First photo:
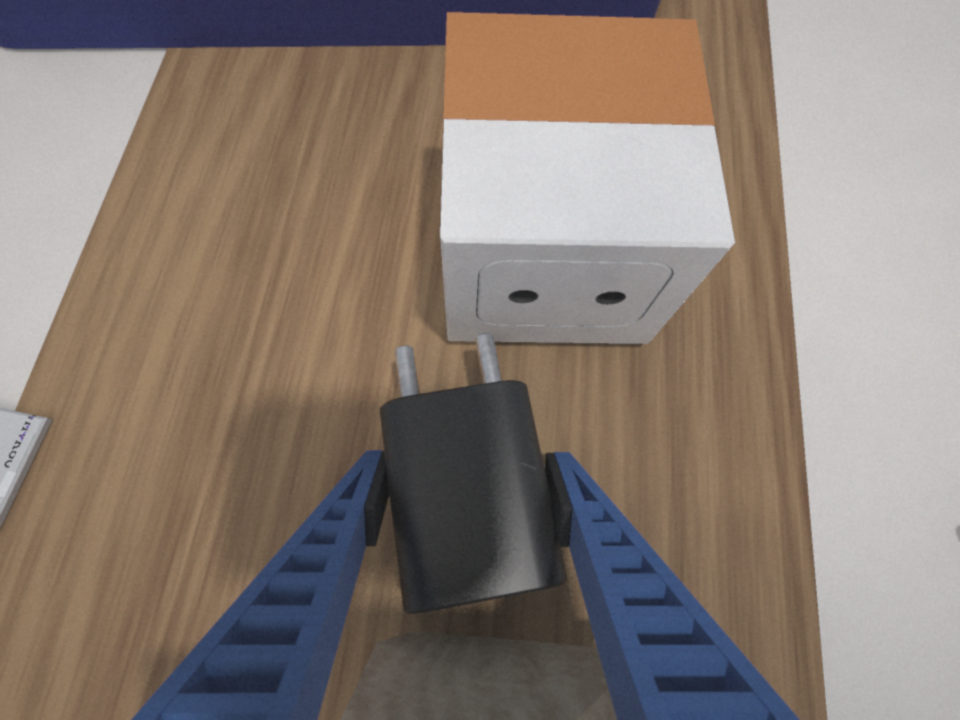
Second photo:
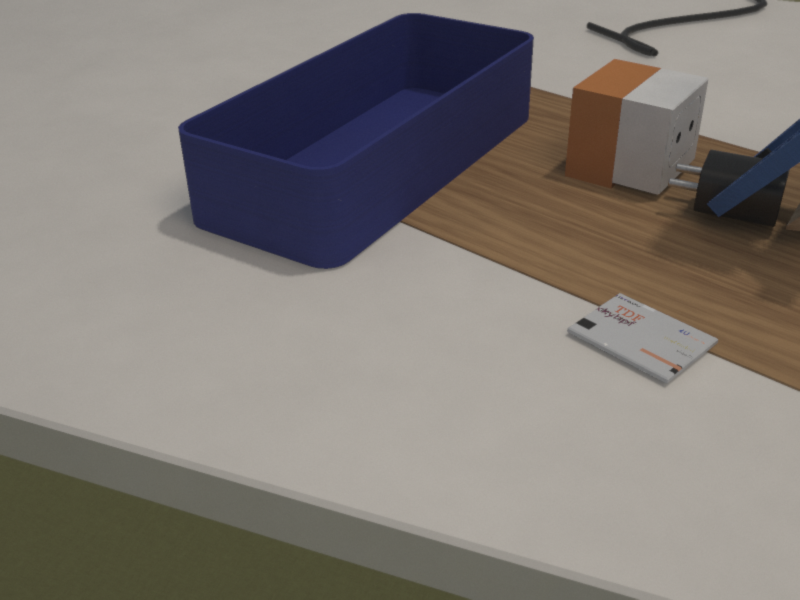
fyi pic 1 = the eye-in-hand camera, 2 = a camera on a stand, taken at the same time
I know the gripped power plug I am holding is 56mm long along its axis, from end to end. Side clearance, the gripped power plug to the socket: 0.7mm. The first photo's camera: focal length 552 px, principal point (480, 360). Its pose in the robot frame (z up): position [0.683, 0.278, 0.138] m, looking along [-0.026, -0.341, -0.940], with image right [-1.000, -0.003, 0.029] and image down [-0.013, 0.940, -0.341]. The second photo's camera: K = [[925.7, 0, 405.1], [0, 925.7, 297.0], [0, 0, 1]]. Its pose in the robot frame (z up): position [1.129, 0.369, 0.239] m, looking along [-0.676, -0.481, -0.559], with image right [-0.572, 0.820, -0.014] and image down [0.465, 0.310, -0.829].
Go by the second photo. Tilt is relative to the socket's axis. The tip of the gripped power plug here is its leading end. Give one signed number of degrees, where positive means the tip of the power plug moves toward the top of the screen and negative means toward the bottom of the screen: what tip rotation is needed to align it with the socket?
4
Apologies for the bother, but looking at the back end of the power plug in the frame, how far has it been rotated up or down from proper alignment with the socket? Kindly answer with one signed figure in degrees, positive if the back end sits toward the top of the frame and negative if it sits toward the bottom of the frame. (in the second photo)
+4°
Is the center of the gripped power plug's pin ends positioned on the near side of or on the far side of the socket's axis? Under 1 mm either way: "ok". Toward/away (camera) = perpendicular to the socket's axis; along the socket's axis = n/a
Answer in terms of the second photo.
near side
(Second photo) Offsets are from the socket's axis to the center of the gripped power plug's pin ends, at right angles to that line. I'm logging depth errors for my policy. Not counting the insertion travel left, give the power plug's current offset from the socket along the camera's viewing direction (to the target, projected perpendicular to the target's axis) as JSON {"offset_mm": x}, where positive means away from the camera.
{"offset_mm": -18.8}
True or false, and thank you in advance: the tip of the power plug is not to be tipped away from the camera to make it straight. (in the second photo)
False
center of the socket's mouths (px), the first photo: (567, 297)
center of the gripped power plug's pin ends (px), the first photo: (443, 341)
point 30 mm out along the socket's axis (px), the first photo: (574, 433)
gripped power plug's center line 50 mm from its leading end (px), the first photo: (480, 565)
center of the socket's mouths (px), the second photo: (685, 131)
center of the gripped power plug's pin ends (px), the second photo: (672, 174)
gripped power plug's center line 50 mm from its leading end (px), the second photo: (771, 193)
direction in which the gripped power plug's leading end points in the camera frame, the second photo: [-0.91, -0.24, 0.35]
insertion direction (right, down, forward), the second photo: [-0.82, -0.31, 0.48]
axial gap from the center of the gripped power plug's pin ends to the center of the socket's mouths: 5.5 mm
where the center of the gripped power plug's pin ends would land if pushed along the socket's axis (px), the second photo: (662, 171)
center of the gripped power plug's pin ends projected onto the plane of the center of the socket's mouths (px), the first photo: (444, 320)
